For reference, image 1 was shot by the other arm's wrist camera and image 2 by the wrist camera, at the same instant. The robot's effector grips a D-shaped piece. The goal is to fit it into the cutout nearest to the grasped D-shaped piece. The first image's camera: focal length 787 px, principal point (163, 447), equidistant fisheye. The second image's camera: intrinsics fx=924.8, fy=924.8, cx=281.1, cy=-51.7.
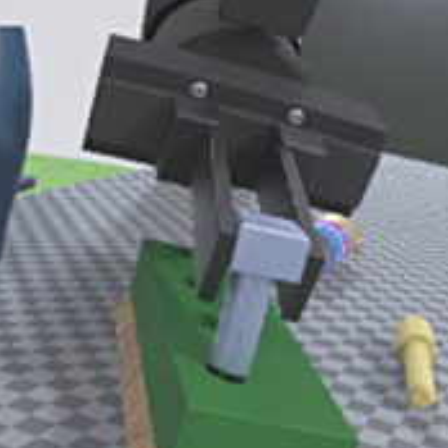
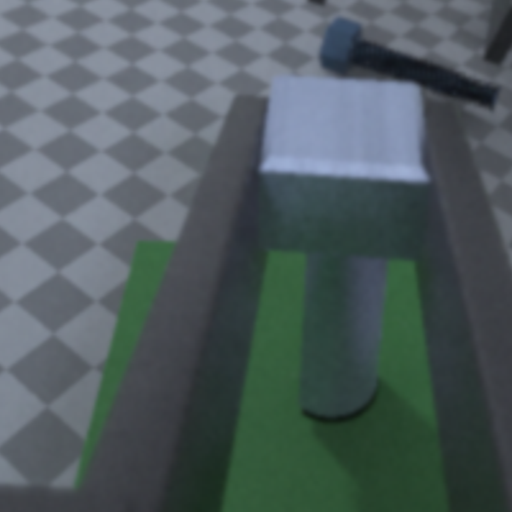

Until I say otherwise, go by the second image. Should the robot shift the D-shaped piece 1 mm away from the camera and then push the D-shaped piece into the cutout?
No. Swing the D-shaped piece's rear end 2 deg left, pivoting on its tip. Then make that move, and push it straight in.
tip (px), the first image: (231, 365)
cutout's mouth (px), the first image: (229, 372)
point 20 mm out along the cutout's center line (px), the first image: (250, 303)
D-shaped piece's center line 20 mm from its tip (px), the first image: (250, 295)
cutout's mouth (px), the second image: (330, 380)
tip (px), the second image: (328, 374)
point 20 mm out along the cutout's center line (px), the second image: (332, 263)
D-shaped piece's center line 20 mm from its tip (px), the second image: (336, 255)
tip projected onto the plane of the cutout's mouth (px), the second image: (327, 385)
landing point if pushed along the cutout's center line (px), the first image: (229, 372)
